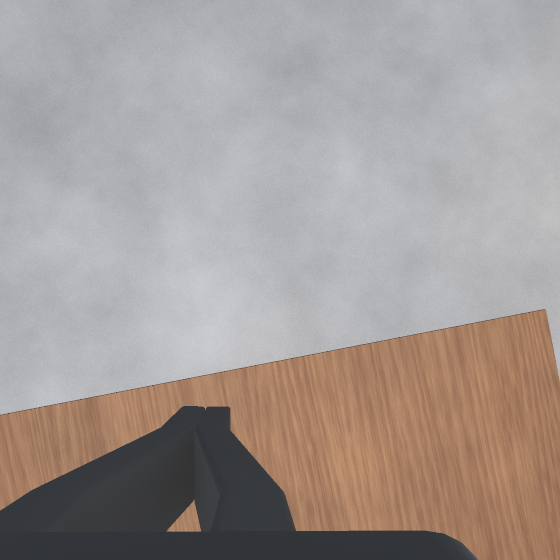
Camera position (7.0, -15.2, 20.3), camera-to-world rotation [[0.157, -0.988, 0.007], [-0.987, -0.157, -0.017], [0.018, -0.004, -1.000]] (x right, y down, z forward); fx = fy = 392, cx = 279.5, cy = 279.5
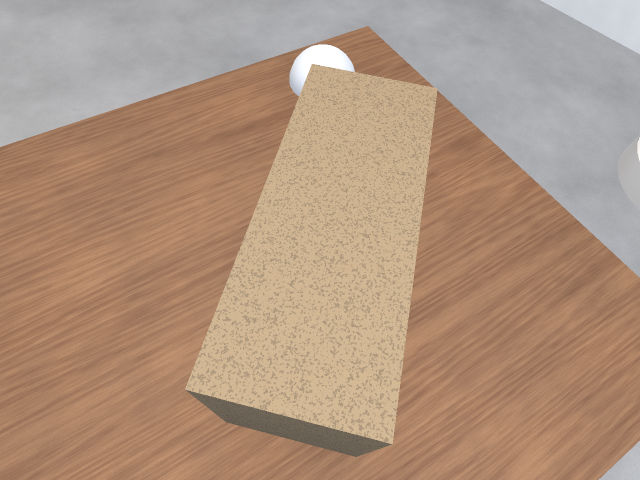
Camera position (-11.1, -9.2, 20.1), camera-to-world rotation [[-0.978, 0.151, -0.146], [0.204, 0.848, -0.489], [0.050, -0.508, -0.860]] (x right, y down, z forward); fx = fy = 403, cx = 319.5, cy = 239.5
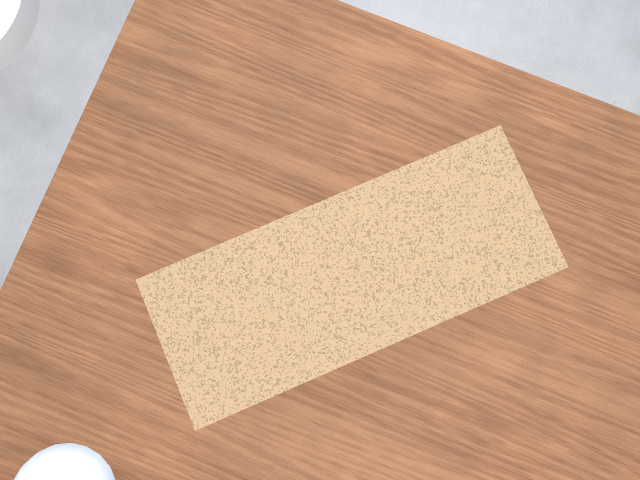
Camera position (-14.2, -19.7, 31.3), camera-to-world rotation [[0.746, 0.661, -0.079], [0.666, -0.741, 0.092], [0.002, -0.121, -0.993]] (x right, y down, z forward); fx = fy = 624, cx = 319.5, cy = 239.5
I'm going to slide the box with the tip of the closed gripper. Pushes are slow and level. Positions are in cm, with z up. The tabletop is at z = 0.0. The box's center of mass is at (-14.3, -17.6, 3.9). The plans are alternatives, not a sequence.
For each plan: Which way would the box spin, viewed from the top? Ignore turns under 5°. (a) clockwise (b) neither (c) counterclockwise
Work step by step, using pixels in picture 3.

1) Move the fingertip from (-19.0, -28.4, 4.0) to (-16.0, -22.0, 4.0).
Center of mass: (347, 279)
Path: (99, 395) to (252, 329)
Looking along the push, its line passes 0.4 cm right of the center of mass.
That leaves almost no lever to turn it.
Answer: b

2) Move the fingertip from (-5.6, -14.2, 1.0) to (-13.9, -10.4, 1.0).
Center of mass: (347, 279)
Path: (528, 352) to (448, 180)
Looking along the push, its line passes 6.8 cm right of the center of mass.
Pushing on the right turns it counterclockwise.
Answer: c

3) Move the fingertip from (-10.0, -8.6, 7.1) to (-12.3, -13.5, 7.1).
Center of mass: (347, 279)
Path: (583, 176) to (458, 230)
Looking along the push, its line passes 0.1 cm left of the center of mass.
That leaves almost no lever to turn it.
Answer: b
